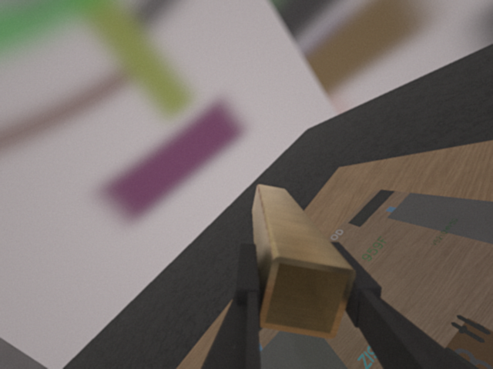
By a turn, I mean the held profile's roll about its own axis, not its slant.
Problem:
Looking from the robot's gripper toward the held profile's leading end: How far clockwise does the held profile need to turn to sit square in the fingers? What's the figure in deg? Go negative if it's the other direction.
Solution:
-12

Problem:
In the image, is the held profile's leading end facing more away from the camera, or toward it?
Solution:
Away
